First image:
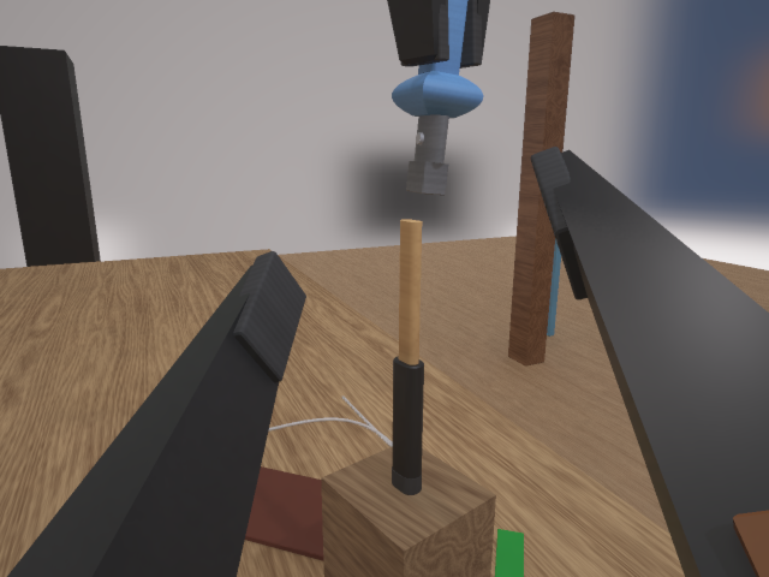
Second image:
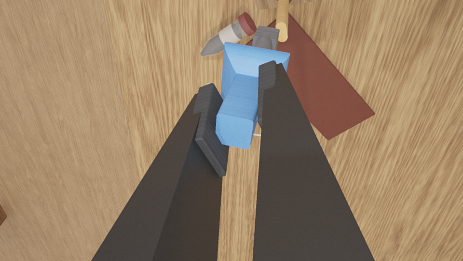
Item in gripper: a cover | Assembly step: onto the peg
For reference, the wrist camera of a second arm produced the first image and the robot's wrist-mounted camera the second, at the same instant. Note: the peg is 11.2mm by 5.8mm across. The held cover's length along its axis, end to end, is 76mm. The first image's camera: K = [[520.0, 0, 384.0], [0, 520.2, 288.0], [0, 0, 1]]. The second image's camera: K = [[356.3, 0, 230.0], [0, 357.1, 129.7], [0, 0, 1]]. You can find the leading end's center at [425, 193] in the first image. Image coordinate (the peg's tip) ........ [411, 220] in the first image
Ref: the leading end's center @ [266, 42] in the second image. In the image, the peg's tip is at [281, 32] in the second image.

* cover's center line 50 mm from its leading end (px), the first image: [438, 69]
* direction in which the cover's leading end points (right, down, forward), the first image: [-0.09, 0.97, 0.22]
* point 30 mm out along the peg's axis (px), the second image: [279, 58]
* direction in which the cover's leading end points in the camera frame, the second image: [0.23, -0.60, 0.76]
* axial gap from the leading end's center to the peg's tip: 11 mm
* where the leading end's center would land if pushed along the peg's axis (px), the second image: [267, 33]
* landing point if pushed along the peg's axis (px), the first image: [424, 219]
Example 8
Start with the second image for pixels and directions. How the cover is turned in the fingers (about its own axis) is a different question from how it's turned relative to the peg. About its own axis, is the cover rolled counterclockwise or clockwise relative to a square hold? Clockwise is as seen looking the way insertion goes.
clockwise
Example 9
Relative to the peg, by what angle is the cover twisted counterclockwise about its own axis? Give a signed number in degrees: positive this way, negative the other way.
-16.5
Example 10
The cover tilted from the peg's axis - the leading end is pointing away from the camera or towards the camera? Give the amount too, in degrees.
away, 0.5 degrees
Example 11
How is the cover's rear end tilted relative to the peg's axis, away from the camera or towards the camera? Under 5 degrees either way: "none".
none
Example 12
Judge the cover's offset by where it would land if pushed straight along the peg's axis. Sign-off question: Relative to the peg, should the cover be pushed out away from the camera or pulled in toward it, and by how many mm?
In toward the camera, 1 mm
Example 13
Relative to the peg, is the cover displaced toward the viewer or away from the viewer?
Away from the viewer
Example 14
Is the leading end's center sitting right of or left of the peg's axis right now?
left
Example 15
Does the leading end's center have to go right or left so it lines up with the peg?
right
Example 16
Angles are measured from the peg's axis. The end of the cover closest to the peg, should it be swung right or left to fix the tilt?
It should be swung left.
